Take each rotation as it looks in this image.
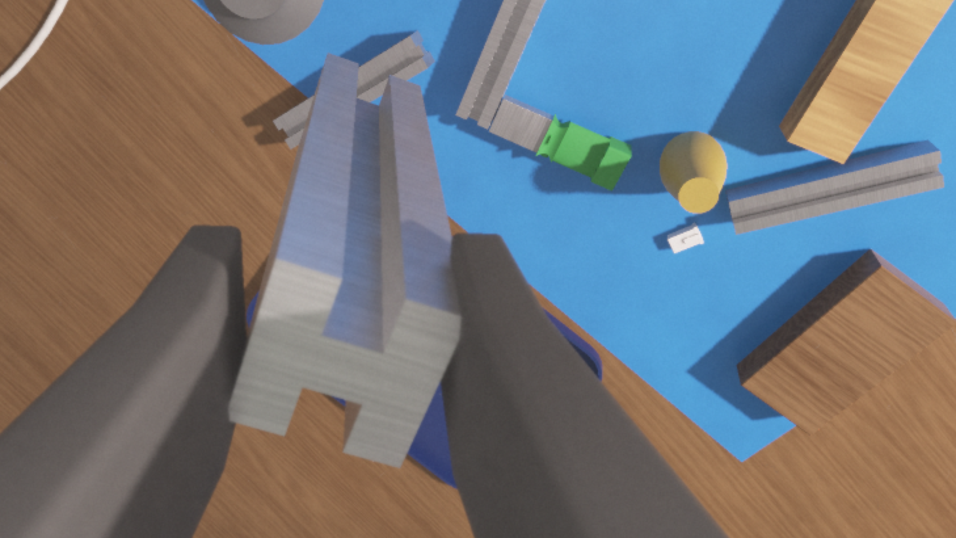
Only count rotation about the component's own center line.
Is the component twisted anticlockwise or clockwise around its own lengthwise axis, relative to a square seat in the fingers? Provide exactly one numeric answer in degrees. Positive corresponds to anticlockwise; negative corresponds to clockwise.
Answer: -17

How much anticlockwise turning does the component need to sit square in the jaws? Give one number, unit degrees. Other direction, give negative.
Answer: 17
